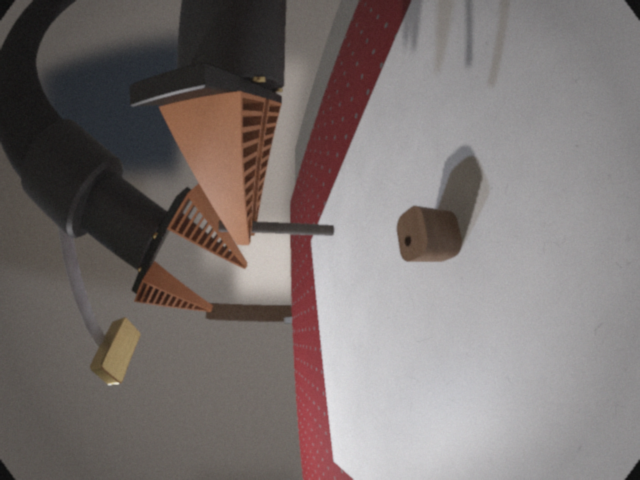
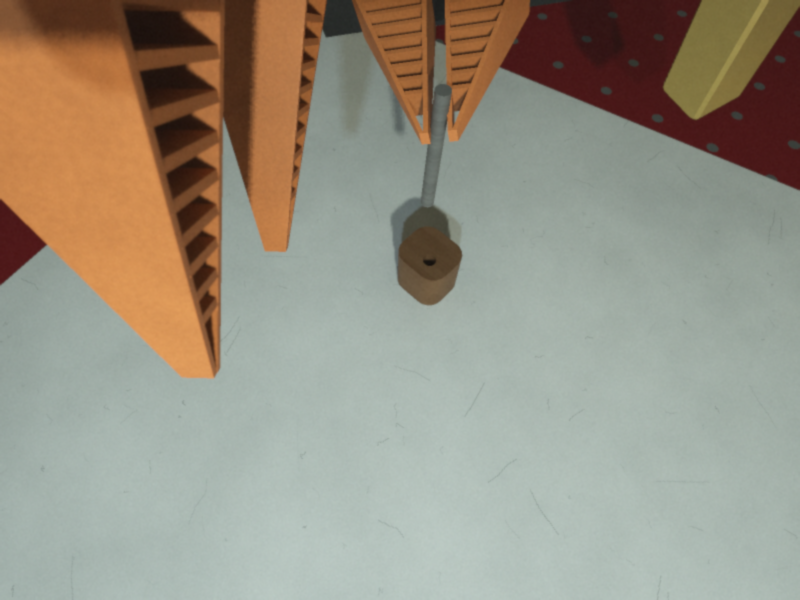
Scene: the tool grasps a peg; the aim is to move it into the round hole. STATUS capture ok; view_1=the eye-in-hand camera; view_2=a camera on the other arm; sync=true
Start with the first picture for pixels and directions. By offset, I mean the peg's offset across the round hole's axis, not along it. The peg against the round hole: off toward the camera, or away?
away
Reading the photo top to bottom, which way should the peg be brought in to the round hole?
Toward the bottom
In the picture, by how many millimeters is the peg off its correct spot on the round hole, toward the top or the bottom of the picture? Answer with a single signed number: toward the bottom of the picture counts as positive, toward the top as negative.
-3.0 mm
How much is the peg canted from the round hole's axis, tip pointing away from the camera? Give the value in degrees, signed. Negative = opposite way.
1
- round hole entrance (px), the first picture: (407, 240)
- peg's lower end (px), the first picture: (332, 230)
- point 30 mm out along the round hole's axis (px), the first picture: (359, 238)
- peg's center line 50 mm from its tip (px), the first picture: (229, 226)
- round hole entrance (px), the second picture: (429, 260)
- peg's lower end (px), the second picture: (427, 201)
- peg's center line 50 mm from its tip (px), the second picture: (441, 103)
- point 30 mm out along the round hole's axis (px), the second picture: (435, 223)
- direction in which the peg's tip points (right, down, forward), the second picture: [-0.04, 0.45, 0.89]
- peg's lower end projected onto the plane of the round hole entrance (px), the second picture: (420, 257)
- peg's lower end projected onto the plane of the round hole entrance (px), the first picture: (404, 235)
